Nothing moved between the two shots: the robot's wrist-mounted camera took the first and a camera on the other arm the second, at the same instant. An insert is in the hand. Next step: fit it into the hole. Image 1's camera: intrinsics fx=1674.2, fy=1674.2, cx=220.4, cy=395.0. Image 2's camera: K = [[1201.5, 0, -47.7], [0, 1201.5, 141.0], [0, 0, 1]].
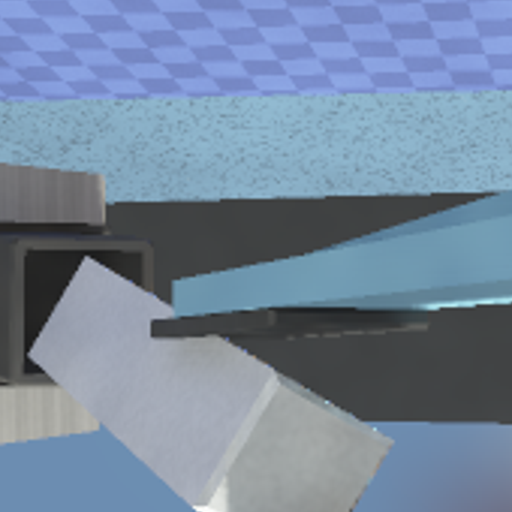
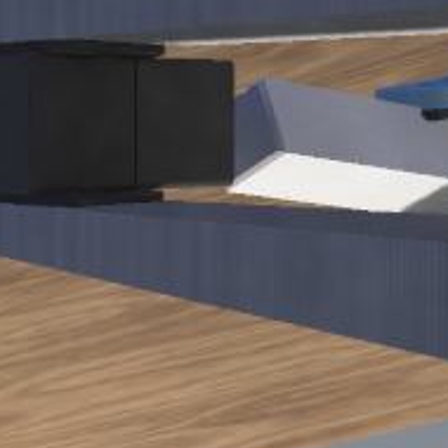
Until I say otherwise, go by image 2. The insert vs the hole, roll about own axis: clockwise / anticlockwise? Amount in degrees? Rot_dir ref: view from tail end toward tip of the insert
clockwise, 28°

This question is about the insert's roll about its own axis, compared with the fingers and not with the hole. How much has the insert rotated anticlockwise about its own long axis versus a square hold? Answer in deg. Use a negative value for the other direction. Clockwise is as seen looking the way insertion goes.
-29

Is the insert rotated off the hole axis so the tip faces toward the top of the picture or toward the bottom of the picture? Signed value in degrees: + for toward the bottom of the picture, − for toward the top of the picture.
-7

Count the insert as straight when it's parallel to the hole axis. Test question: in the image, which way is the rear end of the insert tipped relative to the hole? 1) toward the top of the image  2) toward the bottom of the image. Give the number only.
2

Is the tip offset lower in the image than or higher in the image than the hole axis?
lower

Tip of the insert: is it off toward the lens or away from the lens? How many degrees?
Away from the lens, 3°

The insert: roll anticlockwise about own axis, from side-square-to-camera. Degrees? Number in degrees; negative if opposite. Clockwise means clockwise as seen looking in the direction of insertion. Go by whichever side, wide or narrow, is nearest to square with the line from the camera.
-35
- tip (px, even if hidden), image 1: (102,331)
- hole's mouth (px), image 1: (83,312)
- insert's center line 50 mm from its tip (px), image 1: (279,462)
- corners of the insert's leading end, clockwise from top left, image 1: (86,263), (168,311), (118,397), (34,351)
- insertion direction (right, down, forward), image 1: [-0.39, -0.11, 0.91]
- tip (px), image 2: (241,134)
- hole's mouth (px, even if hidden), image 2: (191,123)
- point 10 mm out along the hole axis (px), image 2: (245,123)
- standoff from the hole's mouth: 8.6 mm
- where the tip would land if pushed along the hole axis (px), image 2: (196,134)
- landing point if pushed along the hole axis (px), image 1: (76,325)

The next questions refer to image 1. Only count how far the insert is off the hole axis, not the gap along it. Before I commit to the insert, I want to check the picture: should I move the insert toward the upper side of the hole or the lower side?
Move it toward the upper side in the picture.

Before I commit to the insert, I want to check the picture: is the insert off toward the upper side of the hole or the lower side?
It's off toward the lower side in the picture.

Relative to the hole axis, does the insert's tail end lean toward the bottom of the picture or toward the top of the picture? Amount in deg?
down, 8°

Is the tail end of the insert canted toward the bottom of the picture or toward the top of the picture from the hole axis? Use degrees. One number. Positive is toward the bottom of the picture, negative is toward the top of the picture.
8
